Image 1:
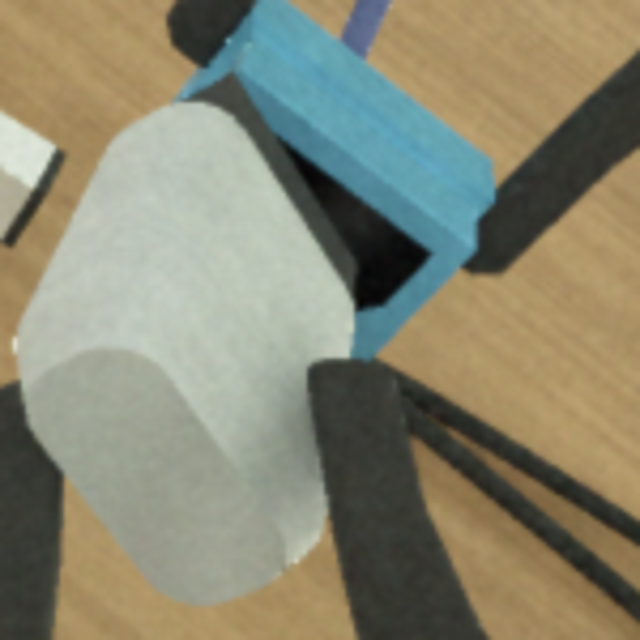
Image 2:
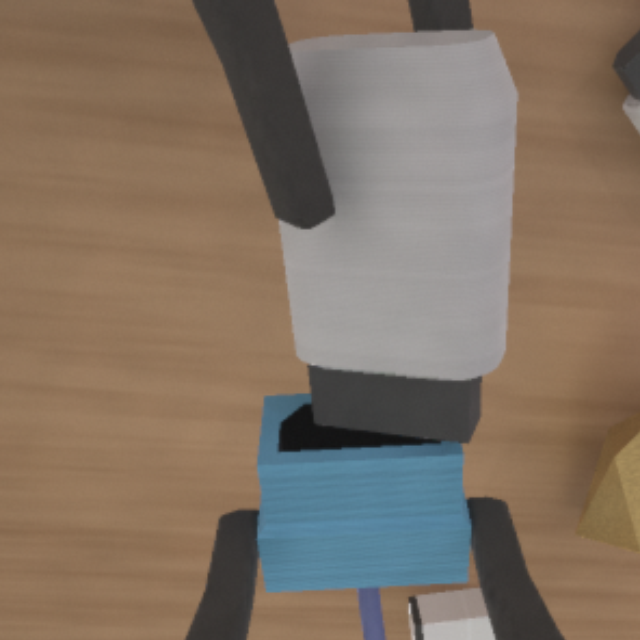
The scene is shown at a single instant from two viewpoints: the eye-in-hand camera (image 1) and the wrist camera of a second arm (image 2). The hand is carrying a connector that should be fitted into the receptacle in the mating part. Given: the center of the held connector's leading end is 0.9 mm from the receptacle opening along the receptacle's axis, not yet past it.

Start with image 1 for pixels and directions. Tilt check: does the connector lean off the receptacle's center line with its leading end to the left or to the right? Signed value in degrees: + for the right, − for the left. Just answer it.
0

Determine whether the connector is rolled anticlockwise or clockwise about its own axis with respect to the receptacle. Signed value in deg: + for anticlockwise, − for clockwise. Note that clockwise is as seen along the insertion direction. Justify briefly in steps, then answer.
Across its leading end, its midline runs from (181, 99) to (304, 288)
Matched to the receptacle, that would run from (149, 126) to (337, 264)
So it's rolled about 21° clockwise
=> -21

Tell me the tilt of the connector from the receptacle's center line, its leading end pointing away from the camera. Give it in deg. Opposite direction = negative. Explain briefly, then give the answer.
If it were straight, the connector would be seen about 22° from end-on
It's seen about 27° from end-on
Its tail end leans 27 - 22 = 5° further from the camera, so its leading end points nearer to the camera
=> -5

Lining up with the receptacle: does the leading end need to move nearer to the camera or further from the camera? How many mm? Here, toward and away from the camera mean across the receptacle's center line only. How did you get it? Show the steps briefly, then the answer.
Image 1: leading end at (244, 196), receptacle at (301, 228)
Image 2: leading end at (401, 414), receptacle at (358, 423)
Let g be the gap along the axis, d the offset away from image 1's camera, and s the offset to the right in image 1
s ≈ -6.0 mm
In image 1 it looks -1.9 mm out along the axis: 0.39 g + 0.92 d + 0.05 s = -1.9
In image 2 it looks 1.0 mm out along the axis: 0.82 g + 0.52 d - 0.24 s = 1.0
Solving: g = 0.8 mm, d = -2.1 mm
=> 2.1 mm further

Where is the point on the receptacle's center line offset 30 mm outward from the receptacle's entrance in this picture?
(271, 372)

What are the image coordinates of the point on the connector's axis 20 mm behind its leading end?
(213, 298)

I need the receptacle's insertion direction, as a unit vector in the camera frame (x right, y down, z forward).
[0.19, -0.49, 0.85]

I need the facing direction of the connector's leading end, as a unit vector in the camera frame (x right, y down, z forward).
[0.21, -0.55, 0.81]

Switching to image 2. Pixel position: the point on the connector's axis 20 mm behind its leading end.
(395, 280)

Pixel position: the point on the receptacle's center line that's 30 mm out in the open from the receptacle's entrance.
(347, 218)

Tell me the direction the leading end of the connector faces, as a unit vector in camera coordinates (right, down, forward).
[0.08, 0.79, 0.61]

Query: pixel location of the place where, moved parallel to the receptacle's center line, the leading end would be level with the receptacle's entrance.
(401, 418)

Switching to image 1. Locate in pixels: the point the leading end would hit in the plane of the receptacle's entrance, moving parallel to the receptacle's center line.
(245, 193)

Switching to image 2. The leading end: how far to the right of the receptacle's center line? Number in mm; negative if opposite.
+6.4

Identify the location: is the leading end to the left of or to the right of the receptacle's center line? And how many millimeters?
6.4 mm right

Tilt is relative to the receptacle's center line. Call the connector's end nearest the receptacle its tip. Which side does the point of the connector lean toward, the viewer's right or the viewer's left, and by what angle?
The viewer's right, 2°

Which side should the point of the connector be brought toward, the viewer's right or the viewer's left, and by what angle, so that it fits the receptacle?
The viewer's left, 2°
